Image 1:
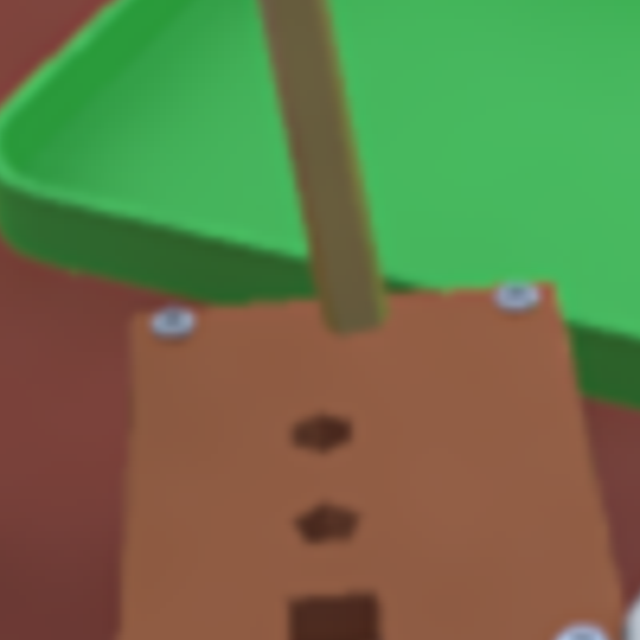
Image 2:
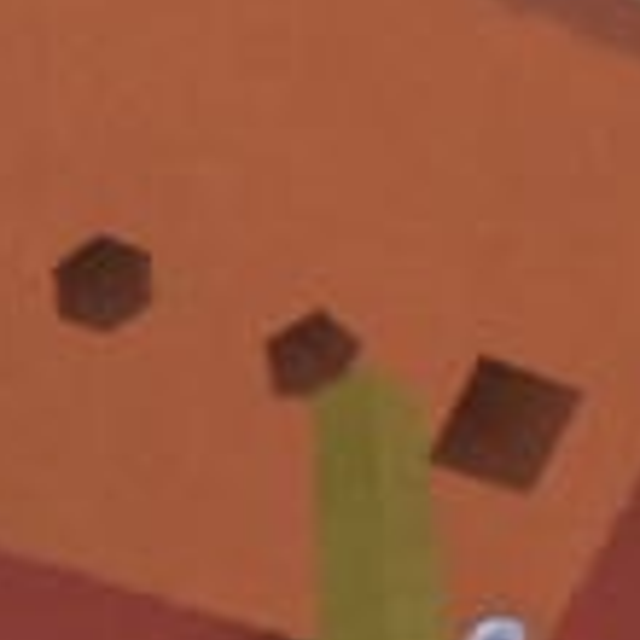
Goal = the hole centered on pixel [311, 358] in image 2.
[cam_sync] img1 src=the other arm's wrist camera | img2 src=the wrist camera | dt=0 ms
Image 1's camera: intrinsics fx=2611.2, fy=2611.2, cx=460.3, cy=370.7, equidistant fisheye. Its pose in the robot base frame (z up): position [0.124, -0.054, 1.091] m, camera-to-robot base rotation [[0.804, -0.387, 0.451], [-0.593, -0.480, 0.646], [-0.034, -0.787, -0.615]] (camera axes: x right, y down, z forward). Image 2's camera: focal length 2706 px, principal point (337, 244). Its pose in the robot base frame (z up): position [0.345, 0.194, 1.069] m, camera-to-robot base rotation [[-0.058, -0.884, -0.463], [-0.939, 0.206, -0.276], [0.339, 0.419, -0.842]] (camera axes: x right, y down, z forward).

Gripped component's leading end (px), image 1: (357, 323)
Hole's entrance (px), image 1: (327, 523)
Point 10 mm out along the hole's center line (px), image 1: (321, 452)
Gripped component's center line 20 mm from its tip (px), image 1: (323, 153)
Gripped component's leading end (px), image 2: (364, 414)
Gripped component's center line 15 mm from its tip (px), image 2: (371, 524)
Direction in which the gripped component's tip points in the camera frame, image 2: [-0.02, -0.41, 0.91]
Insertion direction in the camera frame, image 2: [-0.27, -0.40, 0.88]
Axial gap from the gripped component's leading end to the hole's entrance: 23 mm
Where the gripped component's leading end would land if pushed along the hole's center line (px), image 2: (279, 278)
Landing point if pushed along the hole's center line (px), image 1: (370, 491)
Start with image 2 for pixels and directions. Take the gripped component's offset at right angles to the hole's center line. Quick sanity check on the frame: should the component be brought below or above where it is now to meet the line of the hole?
Below
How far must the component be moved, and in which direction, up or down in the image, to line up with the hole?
7 mm down
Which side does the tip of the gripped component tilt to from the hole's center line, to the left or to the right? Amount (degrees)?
14.7° right
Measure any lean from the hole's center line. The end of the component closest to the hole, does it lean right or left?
It leans right.
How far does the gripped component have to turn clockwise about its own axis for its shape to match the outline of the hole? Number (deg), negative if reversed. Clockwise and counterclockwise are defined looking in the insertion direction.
4.2
